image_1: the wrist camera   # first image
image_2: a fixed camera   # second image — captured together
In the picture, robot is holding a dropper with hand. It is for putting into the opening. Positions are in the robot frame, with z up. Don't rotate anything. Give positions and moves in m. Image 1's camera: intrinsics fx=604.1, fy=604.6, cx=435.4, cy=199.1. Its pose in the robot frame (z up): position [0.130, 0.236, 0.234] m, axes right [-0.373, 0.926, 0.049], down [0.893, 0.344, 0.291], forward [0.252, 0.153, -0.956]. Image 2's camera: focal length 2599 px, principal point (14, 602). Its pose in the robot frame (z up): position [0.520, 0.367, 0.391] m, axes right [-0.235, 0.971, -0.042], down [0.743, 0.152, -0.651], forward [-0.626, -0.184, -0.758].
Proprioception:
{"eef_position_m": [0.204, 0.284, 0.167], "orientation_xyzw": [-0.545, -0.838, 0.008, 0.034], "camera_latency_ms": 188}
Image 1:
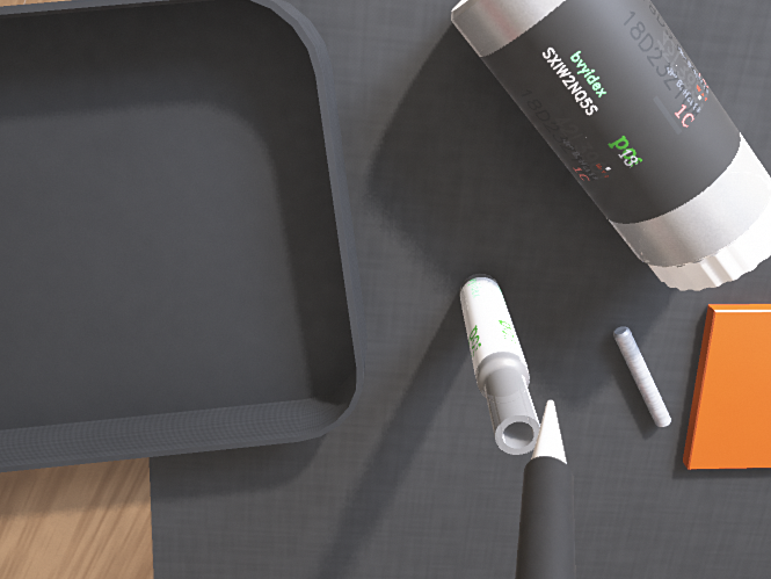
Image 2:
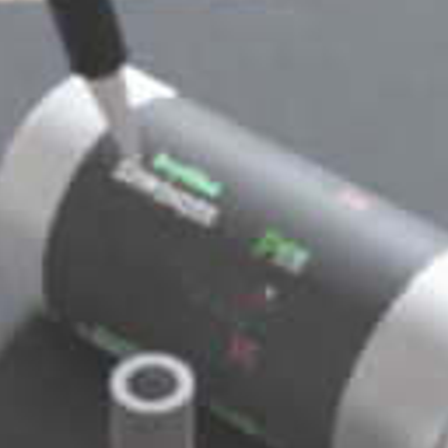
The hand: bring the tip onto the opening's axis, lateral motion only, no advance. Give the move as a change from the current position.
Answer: [0.026, 0.008, 0.000]

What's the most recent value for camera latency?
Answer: 188 ms
